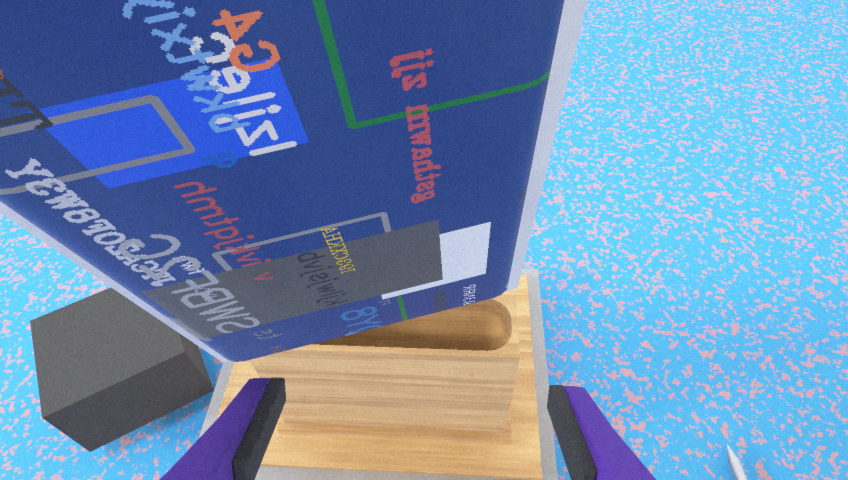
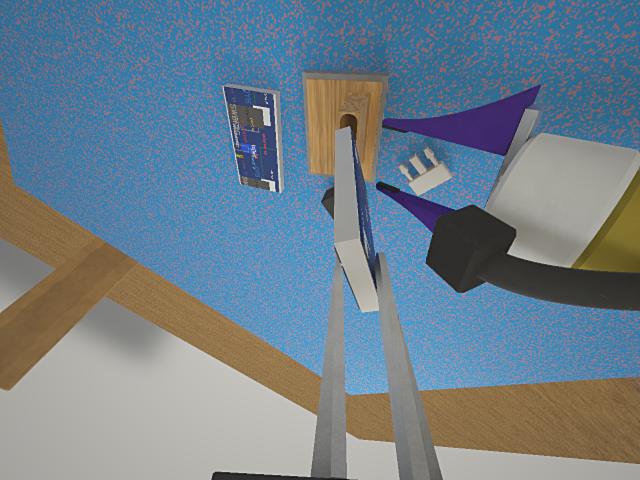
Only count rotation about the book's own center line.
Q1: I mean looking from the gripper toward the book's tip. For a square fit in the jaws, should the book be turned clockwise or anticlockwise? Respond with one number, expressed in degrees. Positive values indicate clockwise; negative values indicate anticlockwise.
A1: 17
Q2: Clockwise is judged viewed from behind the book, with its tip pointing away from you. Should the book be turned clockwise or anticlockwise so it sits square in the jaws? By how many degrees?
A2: clockwise, 17 deg
